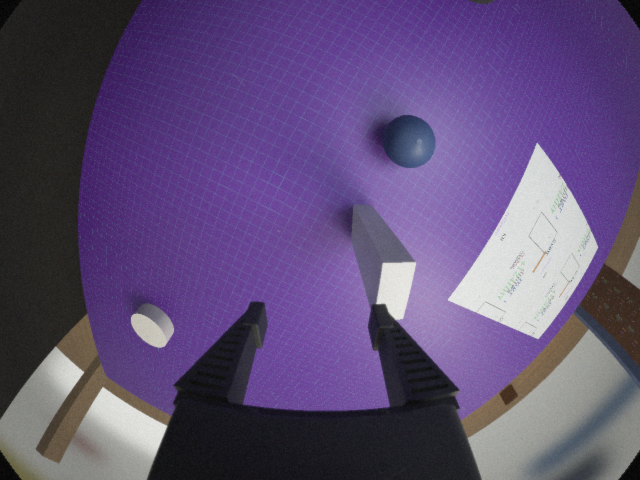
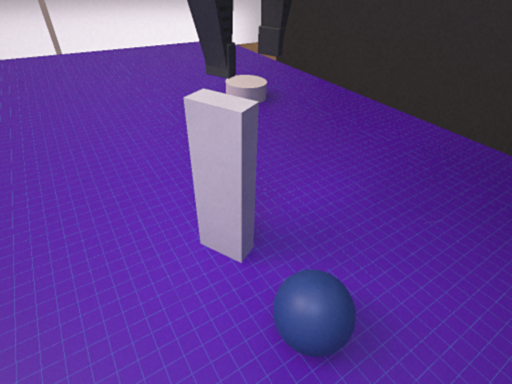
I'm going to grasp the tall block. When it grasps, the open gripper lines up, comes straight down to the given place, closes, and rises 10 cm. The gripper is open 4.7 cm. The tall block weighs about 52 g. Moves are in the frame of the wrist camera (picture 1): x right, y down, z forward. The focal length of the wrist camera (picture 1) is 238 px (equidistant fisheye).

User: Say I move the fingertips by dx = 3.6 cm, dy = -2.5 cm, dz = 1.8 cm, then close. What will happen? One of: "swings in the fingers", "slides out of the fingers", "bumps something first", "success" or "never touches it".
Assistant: success

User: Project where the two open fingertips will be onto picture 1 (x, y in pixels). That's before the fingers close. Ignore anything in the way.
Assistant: (343, 258) and (427, 258)

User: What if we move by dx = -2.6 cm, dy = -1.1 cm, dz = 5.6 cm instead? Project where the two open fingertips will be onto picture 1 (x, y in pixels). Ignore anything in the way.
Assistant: (248, 272) and (315, 274)

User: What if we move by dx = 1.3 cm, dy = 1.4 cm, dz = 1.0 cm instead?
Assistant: (296, 334) and (387, 333)
